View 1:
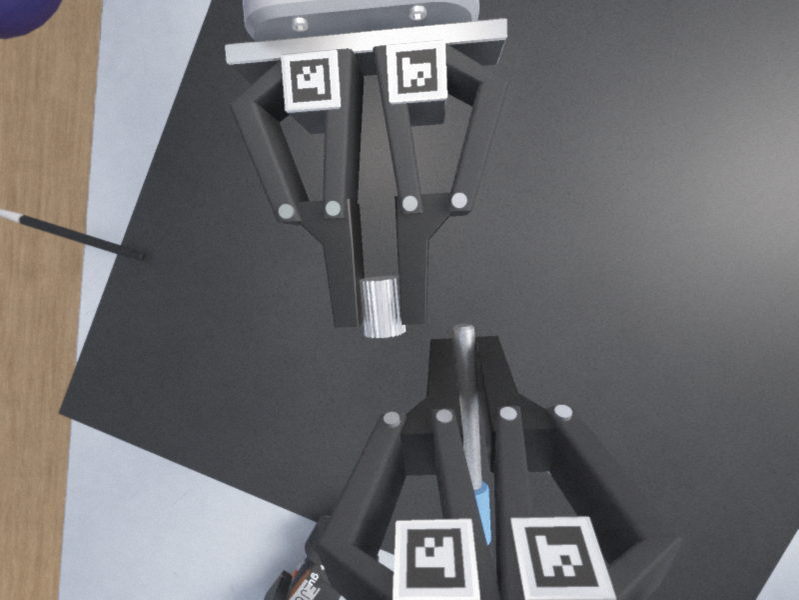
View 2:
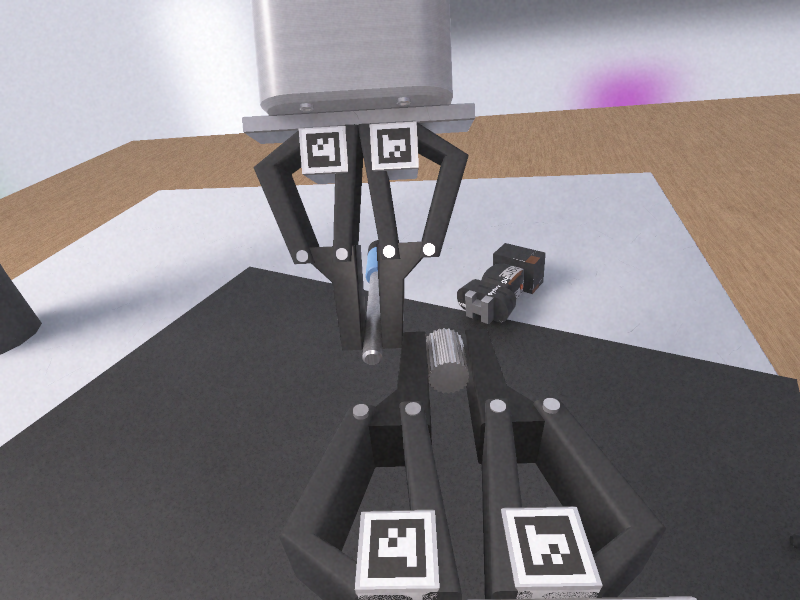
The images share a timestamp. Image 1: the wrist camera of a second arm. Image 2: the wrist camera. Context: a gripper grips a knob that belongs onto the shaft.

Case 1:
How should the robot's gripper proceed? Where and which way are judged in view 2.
Move the knob 27.5 mm left and 7.3 mm to the far side. Then guide it straight on.
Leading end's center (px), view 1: (384, 332)
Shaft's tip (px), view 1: (463, 325)
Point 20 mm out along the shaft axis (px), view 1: (460, 269)
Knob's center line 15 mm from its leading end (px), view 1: (380, 290)
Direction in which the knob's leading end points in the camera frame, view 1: [0.09, 0.98, 0.17]
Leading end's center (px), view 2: (443, 343)
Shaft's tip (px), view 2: (372, 359)
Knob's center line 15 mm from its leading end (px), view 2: (447, 370)
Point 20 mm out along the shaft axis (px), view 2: (369, 397)
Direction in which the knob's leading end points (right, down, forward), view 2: [-0.02, -0.54, 0.84]
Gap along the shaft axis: 0.4 mm
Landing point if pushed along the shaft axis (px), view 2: (443, 342)
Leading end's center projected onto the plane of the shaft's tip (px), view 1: (384, 333)

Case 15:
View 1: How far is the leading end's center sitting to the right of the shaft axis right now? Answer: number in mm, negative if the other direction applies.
-27.8

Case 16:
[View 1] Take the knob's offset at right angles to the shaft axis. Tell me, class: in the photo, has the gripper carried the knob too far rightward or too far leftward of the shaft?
It has carried it too far leftward.

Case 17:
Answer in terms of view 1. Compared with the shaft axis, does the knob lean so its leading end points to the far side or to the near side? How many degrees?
Far side, 2 deg
